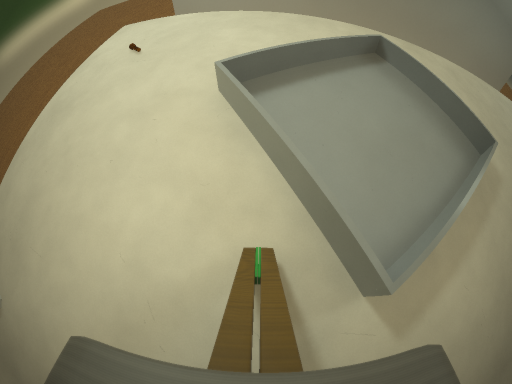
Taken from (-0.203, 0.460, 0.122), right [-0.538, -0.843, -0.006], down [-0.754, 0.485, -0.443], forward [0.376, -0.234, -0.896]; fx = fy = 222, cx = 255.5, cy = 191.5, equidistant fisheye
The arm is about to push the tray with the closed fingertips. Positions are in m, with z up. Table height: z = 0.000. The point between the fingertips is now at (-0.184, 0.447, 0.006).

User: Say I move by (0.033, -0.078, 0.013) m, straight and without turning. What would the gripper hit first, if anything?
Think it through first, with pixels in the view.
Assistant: Path of the gripper's tip: (258, 250) to (332, 133)
Height above the table: 0.006 m to 0.019 m
After 0.035 m, a finger hits the tray at (307, 193).
Answer: The tray

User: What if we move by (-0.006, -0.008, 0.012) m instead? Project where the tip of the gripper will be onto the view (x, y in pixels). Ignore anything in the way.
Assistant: (279, 247)

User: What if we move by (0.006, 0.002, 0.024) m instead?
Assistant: (248, 230)

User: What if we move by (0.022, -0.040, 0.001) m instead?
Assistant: (295, 182)

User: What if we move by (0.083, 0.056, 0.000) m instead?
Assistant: (122, 185)
